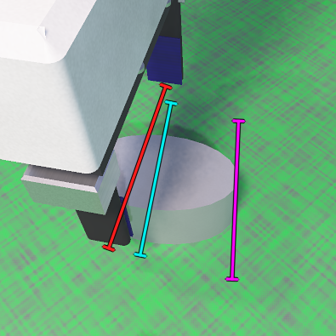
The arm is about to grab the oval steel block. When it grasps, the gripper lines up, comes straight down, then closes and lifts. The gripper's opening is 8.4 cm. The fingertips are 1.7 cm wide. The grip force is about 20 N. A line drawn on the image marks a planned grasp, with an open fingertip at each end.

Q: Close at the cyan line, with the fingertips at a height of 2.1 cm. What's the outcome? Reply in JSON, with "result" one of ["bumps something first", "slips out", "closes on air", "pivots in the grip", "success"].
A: {"result": "success"}
